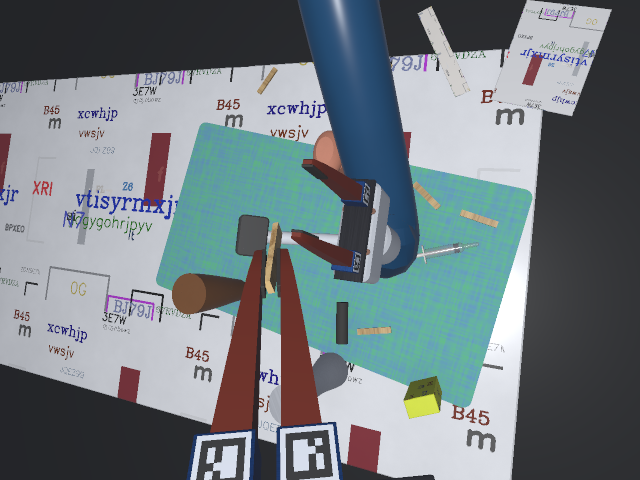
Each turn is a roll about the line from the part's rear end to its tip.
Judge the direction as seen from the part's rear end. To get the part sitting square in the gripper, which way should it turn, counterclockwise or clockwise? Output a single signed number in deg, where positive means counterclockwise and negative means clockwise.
-13

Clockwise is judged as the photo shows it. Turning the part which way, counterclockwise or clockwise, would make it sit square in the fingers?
clockwise

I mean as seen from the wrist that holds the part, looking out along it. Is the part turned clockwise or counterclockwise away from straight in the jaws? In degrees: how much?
13° counterclockwise

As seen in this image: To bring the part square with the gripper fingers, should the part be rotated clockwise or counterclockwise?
clockwise
